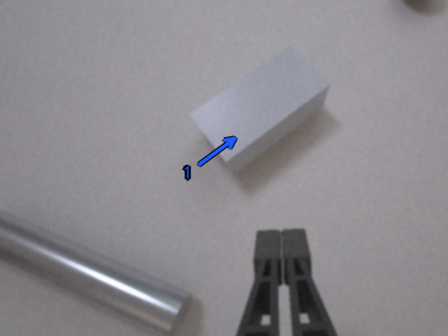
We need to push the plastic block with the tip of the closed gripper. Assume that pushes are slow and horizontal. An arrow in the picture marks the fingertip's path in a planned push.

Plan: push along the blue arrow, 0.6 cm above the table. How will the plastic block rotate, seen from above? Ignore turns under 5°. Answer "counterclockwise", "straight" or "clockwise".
straight
